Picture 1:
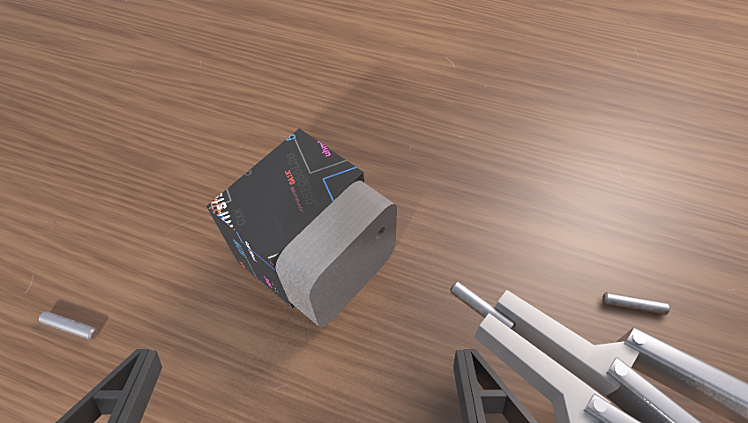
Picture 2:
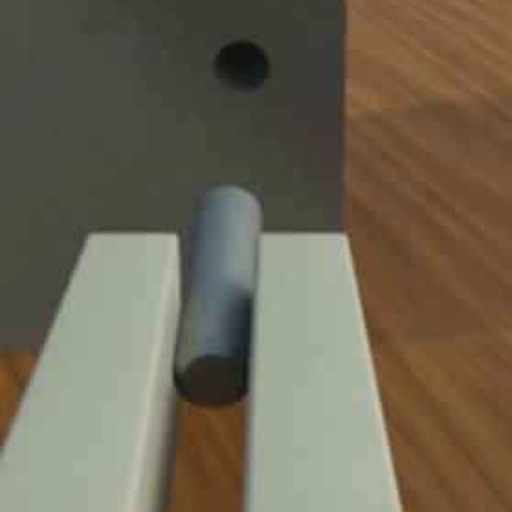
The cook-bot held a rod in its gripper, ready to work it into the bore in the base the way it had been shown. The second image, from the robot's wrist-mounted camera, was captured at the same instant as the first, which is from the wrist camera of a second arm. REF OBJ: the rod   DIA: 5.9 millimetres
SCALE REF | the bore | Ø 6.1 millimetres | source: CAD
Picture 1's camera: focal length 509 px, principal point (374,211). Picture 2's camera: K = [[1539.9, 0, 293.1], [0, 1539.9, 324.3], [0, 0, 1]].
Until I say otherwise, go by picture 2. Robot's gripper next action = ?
It's lined up and straight, so push it straight in.
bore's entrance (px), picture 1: (380,233)
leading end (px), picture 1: (453,285)
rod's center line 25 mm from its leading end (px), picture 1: (504,323)
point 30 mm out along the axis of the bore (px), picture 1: (435,272)
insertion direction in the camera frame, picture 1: [-0.76, -0.54, 0.35]
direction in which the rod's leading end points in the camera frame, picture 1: [-0.76, -0.54, 0.35]
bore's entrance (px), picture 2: (241,67)
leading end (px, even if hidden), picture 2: (228,213)
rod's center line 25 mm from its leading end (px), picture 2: (214,353)
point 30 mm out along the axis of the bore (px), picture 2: (232,172)
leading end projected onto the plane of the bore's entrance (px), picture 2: (241,68)
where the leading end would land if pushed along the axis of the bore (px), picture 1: (380,233)
